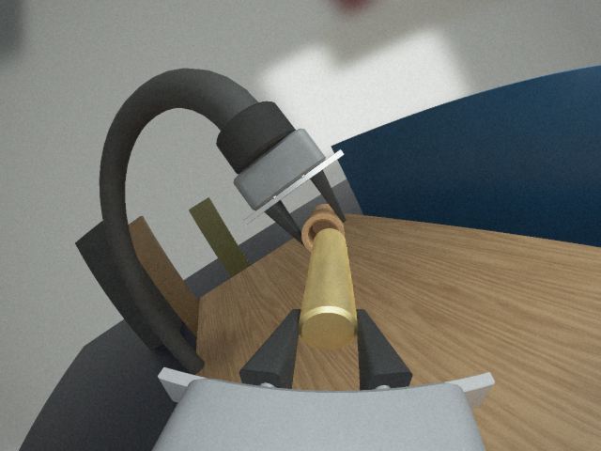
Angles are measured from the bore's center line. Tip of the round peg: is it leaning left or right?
Left.

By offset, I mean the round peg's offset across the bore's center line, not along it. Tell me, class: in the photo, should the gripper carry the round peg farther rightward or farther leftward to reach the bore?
It should carry it farther leftward.

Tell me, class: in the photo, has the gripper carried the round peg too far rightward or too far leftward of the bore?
It has carried it too far rightward.

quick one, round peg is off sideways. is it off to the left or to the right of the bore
to the right

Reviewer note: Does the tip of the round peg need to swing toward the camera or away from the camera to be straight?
The tip needs to swing 5° away from the camera.
